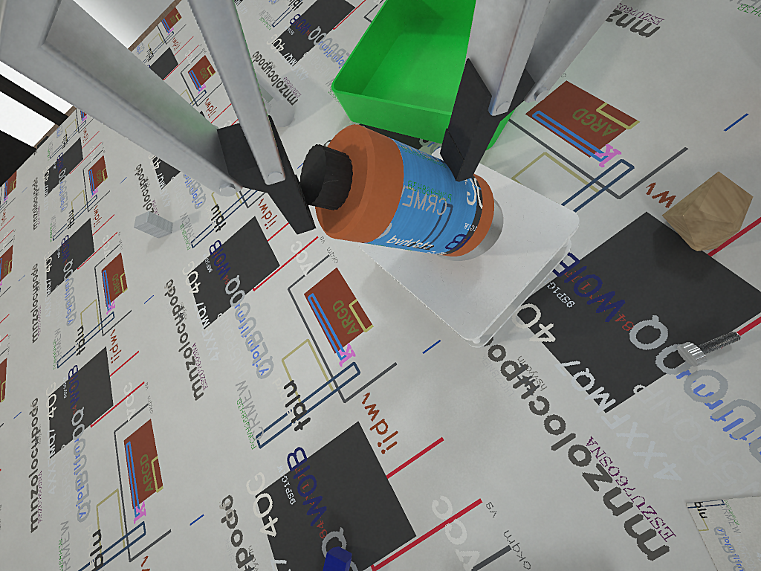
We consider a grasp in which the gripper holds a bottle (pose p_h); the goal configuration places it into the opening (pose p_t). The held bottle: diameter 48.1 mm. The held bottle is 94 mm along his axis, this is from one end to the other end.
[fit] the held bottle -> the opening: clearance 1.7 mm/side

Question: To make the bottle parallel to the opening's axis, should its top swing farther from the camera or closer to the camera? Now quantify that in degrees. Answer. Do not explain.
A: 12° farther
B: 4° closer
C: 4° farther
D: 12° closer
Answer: C
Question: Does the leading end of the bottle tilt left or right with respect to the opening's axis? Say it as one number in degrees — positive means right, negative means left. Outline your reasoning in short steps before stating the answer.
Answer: Leading end at (459, 216)
50 mm back along its center line: (394, 198)
If it were straight, that would be at (442, 161)
The difference has a component of 57.4 px left
At about 2.17 px/mm, that's 57.4 / 2.17 = 26.5 mm
Its top leans asin(26.5 / 50) = 32° that way, so its leading end points right
Final answer: 32
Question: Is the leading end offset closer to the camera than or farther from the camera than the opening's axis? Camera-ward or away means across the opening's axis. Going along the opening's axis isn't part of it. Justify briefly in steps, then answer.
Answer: Leading end at (459, 216), opening at (460, 223)
Gap along the axis ≈ 19.0 mm
Pushed straight in, it lands at (464, 230)
Its miss has a component of 7.5 px closer to the camera
Scale that way ≈ 1.37 px/mm
Offset = 7.5 / 1.37 = 5.5 mm
Final answer: Closer
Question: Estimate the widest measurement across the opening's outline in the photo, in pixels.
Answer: 83 px
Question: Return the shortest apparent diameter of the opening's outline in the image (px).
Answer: 69 px
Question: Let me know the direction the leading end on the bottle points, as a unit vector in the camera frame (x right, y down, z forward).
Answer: [0.79, 0.04, 0.61]
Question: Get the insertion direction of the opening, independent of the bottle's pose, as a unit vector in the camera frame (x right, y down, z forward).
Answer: [0.38, 0.30, 0.88]
